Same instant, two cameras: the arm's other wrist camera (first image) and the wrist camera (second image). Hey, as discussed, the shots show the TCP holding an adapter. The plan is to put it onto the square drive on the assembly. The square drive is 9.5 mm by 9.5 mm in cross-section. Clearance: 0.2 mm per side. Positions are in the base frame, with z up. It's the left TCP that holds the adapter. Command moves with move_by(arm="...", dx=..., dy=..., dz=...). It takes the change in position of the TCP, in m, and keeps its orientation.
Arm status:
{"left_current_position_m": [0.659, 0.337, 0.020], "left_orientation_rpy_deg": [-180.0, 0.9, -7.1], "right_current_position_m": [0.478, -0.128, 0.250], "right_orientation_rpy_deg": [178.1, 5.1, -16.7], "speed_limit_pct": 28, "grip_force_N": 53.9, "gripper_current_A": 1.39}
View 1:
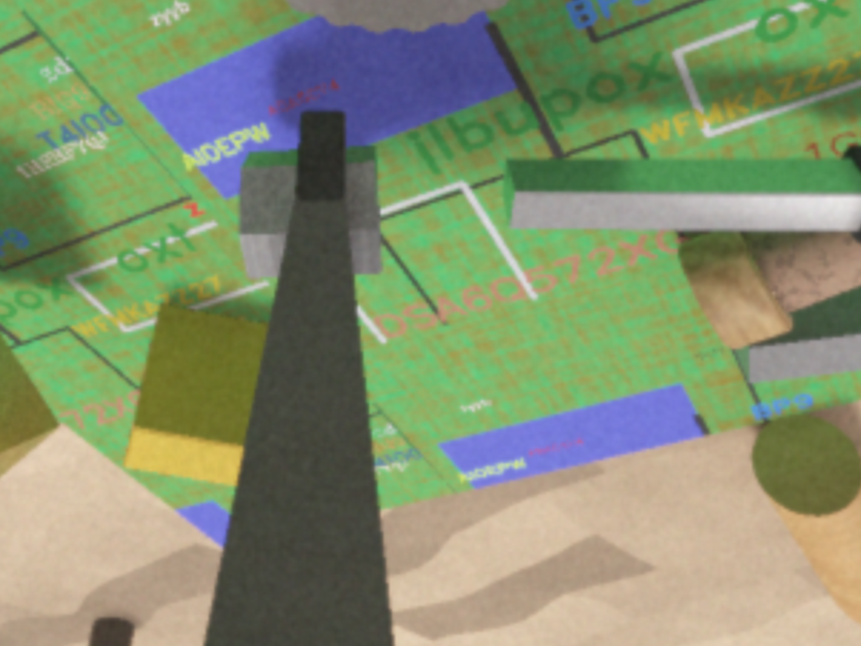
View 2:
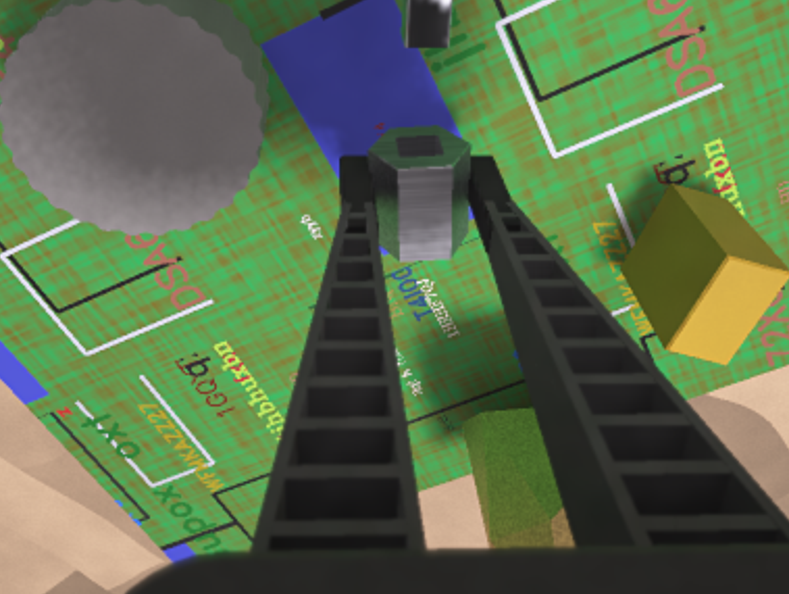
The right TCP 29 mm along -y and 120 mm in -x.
move_by(arm="right", dx=-0.120, dy=-0.029, dz=0.000)

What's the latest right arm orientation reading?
[178.1, 5.1, -16.7]
